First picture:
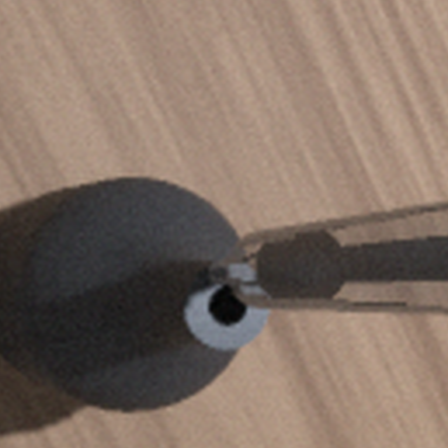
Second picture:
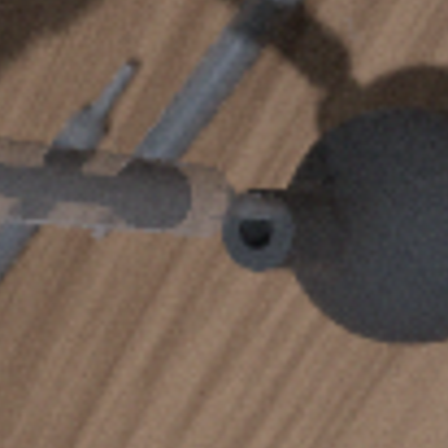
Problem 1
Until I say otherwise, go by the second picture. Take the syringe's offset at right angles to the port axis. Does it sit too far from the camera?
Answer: No.
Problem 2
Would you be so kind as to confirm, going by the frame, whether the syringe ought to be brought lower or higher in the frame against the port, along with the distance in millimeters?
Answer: Lower, 3 mm
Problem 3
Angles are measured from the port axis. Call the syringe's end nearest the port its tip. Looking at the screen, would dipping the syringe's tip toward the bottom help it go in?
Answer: No
